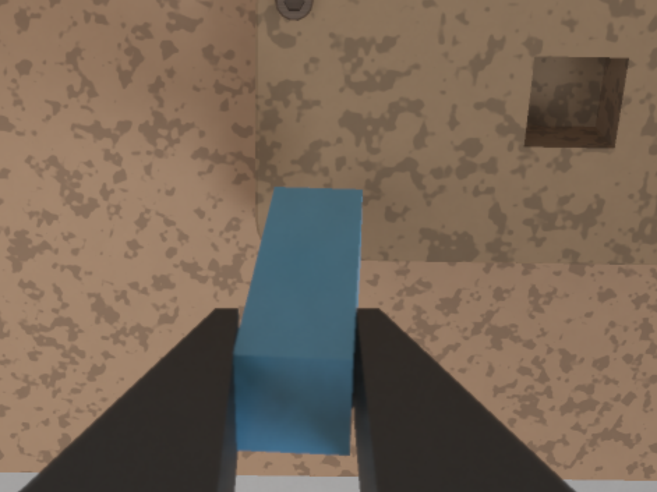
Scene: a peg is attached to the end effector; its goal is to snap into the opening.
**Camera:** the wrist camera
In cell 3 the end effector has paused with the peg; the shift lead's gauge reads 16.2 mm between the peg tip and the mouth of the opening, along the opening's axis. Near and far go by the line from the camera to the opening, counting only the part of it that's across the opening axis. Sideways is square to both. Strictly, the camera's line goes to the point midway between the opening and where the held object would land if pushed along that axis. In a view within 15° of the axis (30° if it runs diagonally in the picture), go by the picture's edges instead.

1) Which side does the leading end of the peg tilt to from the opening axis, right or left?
Right
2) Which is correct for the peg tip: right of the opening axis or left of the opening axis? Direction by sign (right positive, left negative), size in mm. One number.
-40.0
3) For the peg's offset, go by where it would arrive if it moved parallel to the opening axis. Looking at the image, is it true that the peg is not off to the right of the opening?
Yes
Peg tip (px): (318, 227)
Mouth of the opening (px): (575, 103)
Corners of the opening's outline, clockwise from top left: (534, 56), (629, 57), (614, 148), (523, 147)
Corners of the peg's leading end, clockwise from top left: (274, 186), (362, 189), (360, 267), (275, 264)
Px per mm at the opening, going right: 7.1
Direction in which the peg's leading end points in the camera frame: [0.08, -0.48, 0.87]
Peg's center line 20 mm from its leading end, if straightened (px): (321, 291)
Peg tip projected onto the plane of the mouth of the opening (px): (316, 186)
